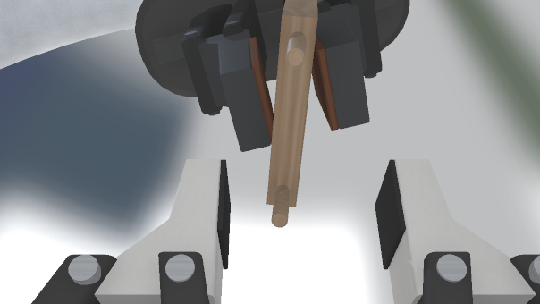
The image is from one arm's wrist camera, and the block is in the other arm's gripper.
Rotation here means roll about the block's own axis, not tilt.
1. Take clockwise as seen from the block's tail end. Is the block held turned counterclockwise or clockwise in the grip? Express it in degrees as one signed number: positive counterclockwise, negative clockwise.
17
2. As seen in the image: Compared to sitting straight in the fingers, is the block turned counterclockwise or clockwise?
clockwise
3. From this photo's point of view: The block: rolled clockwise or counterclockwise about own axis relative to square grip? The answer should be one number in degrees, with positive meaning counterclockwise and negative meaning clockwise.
-17
